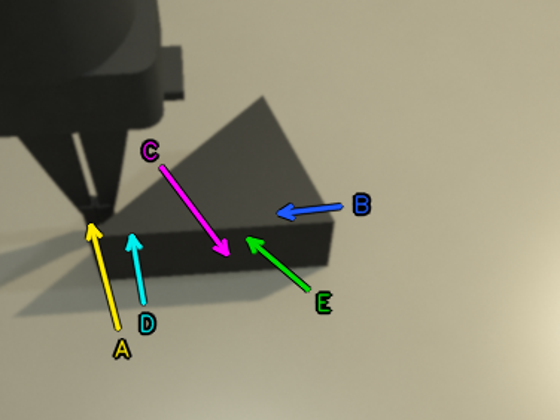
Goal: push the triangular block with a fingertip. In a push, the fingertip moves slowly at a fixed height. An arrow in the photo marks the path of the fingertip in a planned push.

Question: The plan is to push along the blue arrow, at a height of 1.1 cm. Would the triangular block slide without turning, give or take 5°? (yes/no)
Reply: yes

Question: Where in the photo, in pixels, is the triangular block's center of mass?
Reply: (230, 206)

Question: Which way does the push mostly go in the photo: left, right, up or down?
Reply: left

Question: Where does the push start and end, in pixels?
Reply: From (340, 206) to (280, 213)
